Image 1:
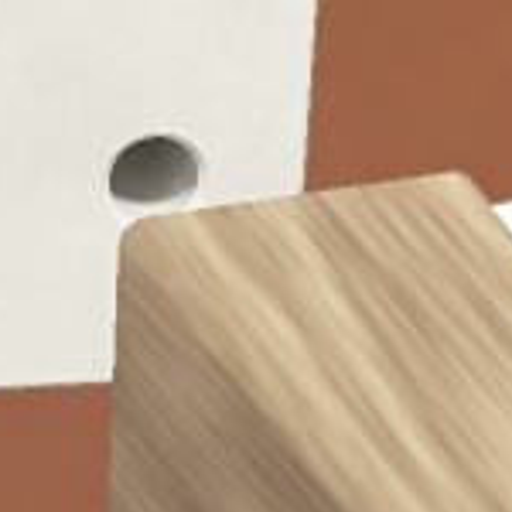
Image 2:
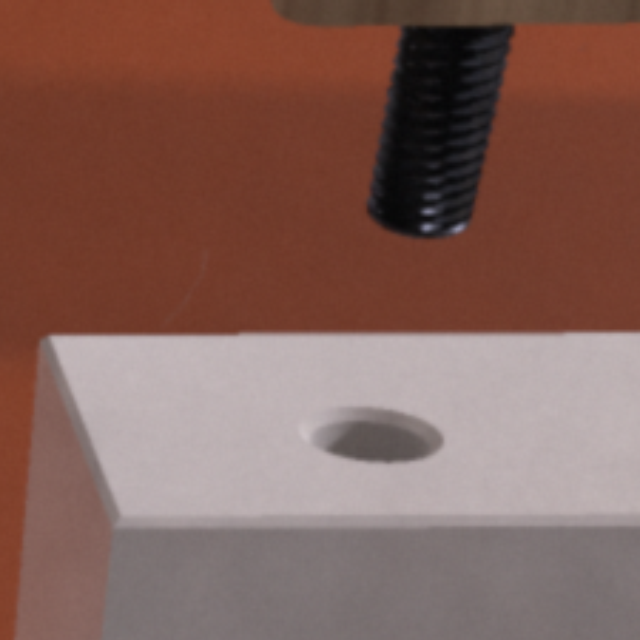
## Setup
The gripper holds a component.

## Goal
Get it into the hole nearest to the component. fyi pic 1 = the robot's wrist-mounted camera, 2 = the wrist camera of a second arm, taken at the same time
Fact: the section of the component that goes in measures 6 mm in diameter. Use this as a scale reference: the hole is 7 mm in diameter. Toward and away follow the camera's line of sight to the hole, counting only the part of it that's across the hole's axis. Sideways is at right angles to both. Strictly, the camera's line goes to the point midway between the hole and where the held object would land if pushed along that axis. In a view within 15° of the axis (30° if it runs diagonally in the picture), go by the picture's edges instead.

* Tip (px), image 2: [418, 215]
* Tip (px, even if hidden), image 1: [197, 255]
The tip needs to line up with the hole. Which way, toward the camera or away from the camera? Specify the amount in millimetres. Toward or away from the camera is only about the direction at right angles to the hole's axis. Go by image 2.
Away, 0.6 mm
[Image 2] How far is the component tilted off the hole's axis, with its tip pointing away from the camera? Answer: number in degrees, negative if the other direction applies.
10
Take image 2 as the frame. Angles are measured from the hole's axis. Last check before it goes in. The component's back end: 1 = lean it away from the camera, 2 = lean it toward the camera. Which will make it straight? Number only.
1
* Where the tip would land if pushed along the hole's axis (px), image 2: [383, 439]
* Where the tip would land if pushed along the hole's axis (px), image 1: [165, 175]
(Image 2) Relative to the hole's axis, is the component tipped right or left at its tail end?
Right
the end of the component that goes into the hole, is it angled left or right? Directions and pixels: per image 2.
left
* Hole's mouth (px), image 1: [155, 183]
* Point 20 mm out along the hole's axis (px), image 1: [202, 302]
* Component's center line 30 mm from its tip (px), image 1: [357, 450]
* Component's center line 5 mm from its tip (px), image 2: [435, 134]
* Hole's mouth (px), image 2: [371, 434]
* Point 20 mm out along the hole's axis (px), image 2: [421, 100]
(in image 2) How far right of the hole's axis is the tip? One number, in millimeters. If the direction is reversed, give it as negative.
0.8
